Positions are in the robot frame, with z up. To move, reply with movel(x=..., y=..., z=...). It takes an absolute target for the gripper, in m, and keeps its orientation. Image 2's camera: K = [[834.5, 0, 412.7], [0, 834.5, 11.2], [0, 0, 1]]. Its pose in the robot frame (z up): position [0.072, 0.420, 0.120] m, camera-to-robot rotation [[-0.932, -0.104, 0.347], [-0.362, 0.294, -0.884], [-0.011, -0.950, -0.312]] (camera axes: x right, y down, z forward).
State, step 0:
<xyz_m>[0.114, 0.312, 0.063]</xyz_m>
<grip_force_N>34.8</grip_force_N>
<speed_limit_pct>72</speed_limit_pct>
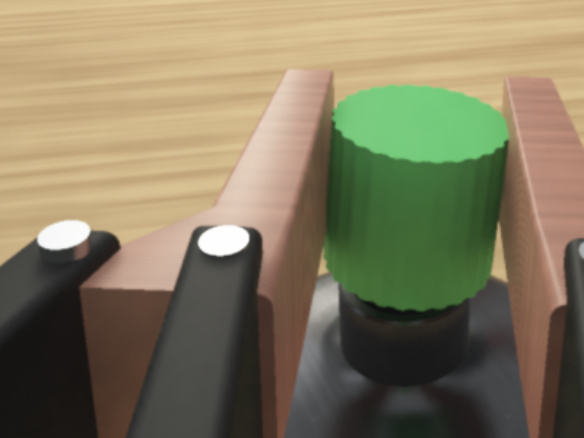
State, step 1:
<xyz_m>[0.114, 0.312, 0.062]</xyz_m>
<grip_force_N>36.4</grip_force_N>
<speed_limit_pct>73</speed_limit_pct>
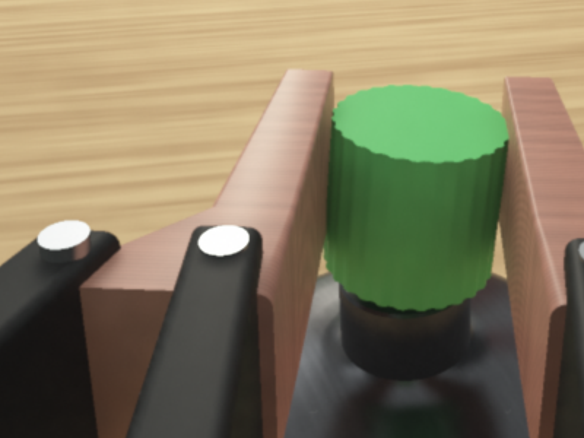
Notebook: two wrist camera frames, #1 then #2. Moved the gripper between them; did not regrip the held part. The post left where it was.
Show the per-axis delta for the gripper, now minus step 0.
[0.000, 0.000, -0.001]
